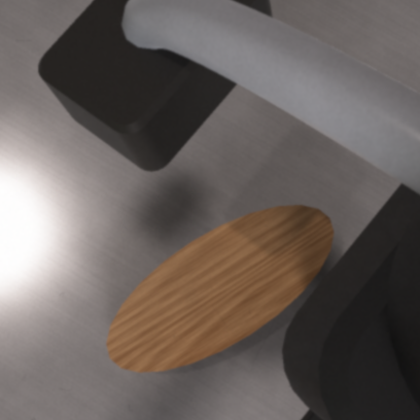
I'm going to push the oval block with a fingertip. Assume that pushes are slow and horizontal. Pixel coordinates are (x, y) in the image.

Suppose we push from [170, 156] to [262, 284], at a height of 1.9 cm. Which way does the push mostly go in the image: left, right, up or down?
down

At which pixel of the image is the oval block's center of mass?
[219, 287]

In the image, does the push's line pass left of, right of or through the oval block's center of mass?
Right of it

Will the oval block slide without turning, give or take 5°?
No.
